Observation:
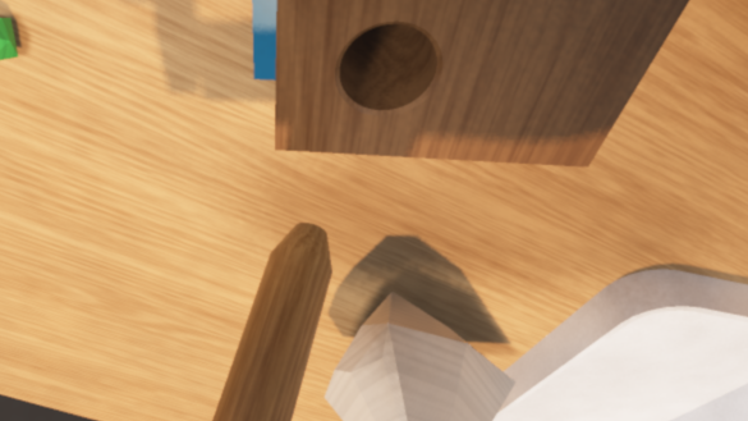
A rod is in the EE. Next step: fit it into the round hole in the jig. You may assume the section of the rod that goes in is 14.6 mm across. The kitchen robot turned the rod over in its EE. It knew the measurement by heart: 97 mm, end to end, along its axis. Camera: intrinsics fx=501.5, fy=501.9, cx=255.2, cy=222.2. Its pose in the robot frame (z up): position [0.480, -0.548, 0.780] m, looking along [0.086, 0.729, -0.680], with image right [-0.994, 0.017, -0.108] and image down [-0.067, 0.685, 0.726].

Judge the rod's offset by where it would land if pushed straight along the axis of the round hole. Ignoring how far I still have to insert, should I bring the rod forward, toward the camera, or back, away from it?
I should bring it forward.
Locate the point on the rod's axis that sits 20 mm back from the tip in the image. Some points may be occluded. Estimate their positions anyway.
(286, 310)
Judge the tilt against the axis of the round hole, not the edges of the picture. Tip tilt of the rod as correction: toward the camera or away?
As correction, the tip should be tilted 13° away from the camera.
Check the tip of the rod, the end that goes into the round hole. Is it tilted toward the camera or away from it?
Toward the camera
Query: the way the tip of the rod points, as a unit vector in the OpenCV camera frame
[0.31, -0.84, 0.45]
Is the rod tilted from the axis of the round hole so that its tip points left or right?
right
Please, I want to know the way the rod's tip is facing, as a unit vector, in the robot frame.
[-0.22, -0.24, -0.95]
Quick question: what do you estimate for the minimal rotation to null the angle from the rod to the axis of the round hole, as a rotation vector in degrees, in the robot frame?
[14, -13, 0]
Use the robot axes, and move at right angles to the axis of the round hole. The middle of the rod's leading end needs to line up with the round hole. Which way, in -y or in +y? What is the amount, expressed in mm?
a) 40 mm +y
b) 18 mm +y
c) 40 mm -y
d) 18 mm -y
c
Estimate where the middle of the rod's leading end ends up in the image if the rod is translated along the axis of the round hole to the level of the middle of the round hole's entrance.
(311, 220)
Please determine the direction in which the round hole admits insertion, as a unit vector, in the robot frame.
[0.00, 0.00, -1.00]
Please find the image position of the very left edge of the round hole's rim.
(339, 75)
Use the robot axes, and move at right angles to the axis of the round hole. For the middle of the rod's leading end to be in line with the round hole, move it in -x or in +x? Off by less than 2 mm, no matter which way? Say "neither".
-x
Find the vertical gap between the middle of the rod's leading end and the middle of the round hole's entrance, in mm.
4 mm
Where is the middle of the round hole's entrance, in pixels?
(387, 72)
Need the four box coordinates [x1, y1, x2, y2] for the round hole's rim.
[339, 26, 437, 112]
